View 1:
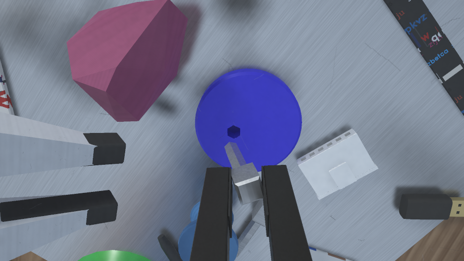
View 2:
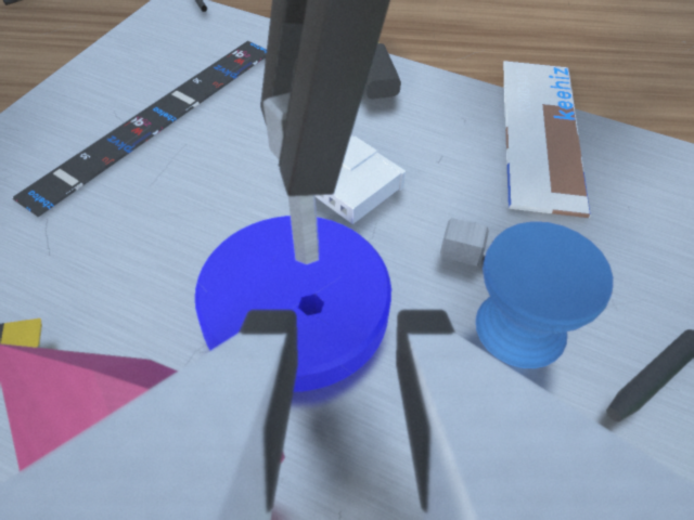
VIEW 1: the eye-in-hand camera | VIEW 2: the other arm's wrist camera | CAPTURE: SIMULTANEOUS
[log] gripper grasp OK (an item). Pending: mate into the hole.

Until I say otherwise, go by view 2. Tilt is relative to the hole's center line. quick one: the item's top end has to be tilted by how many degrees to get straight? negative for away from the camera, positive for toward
+11°

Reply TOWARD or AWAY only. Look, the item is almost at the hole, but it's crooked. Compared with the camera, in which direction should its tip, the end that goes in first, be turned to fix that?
AWAY

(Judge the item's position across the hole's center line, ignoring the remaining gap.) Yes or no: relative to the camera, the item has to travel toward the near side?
No

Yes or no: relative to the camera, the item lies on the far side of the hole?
No

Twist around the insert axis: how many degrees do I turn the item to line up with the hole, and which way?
12°, clockwise

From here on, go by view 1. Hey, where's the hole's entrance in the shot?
x=233, y=132

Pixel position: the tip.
x=231, y=148

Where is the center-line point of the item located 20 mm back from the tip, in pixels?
x=238, y=164

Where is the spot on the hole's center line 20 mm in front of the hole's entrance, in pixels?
x=233, y=145

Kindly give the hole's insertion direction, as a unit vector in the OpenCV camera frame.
[0.02, -0.34, 0.94]

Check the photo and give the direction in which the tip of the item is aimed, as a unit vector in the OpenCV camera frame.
[-0.17, -0.32, 0.93]

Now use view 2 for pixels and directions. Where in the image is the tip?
x=307, y=255

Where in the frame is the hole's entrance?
x=311, y=304

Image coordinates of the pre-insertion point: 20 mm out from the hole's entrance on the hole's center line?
x=309, y=264

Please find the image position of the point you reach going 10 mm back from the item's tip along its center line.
x=304, y=227

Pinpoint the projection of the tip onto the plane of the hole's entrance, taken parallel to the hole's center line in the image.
x=309, y=307

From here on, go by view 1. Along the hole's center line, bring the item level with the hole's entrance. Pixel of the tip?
x=232, y=130
